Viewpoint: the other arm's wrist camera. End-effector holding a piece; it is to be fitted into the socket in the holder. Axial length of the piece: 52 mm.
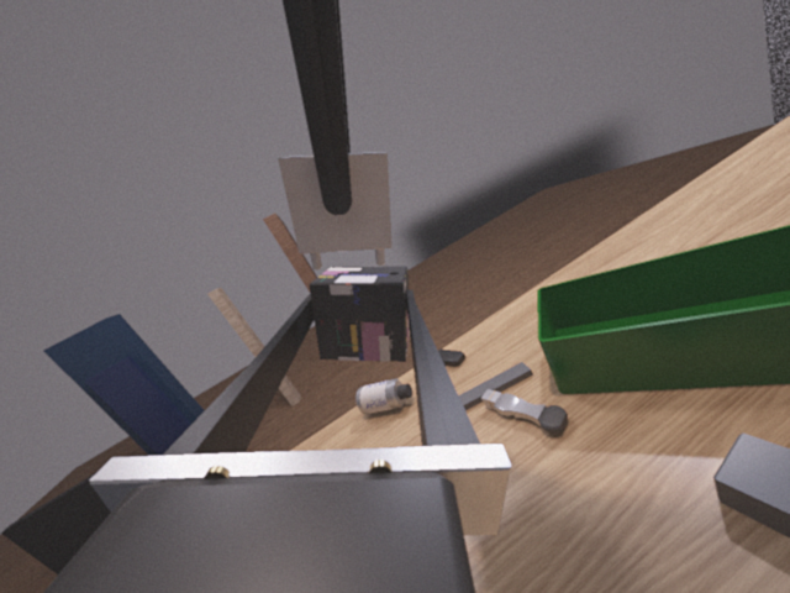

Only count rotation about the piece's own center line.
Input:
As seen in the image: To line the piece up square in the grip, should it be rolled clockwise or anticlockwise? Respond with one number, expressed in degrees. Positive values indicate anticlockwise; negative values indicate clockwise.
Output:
0

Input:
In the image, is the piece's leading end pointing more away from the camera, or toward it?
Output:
away
